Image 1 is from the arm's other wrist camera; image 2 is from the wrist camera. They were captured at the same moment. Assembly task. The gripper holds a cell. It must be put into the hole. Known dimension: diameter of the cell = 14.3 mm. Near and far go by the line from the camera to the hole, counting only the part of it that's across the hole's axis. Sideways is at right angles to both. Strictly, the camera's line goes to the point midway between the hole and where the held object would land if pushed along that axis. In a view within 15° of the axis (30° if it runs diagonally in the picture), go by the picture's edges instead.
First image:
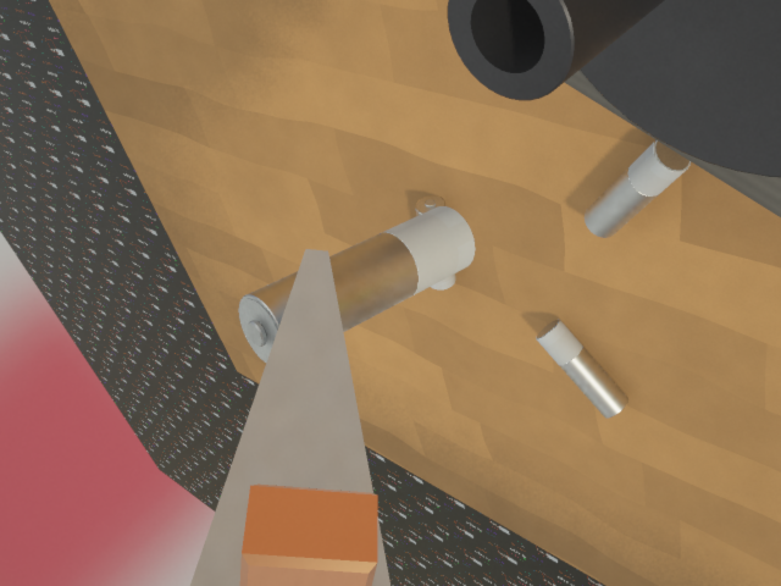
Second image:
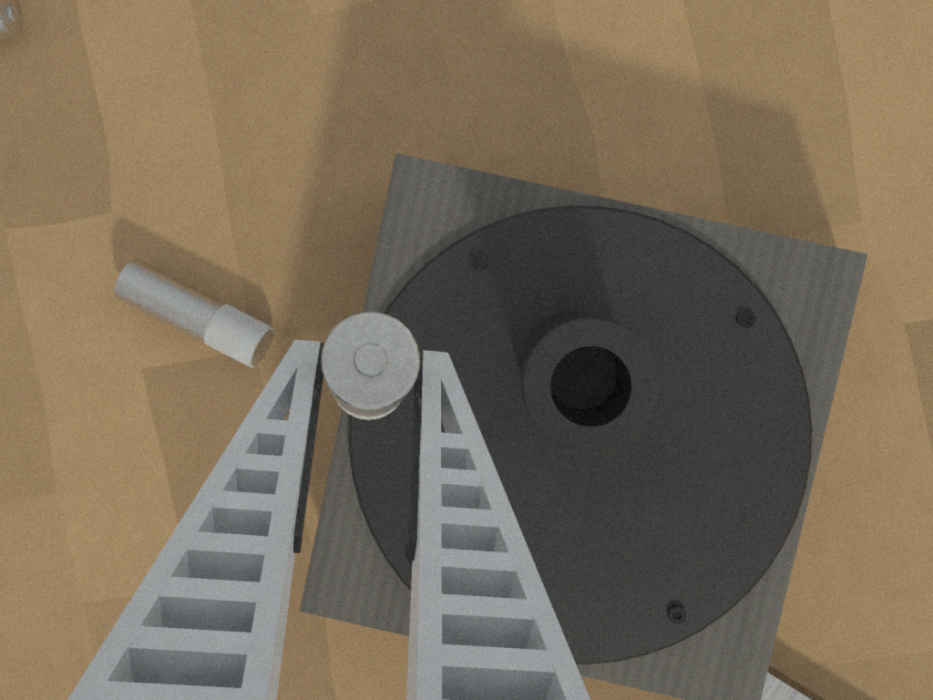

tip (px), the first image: (451, 237)
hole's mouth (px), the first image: (506, 32)
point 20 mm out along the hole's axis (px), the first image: (442, 77)
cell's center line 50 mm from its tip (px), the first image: (260, 331)
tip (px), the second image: (368, 382)
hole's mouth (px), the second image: (591, 386)
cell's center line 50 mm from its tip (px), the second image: (370, 360)
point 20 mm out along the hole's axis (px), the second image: (598, 396)
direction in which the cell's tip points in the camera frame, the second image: [-0.10, 0.09, 0.99]
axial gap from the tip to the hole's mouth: 12 mm
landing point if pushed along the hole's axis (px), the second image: (376, 377)
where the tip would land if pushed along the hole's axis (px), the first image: (483, 209)
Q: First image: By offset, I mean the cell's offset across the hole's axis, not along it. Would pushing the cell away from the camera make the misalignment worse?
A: Yes
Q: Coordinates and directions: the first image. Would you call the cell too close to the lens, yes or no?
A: No
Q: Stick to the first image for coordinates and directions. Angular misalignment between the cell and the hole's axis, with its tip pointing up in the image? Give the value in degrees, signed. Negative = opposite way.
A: -12
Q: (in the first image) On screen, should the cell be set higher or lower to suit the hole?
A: higher
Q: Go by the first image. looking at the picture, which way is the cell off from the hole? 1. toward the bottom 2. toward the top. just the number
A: 1
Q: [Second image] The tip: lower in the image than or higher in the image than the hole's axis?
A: higher
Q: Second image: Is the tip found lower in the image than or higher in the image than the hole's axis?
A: higher
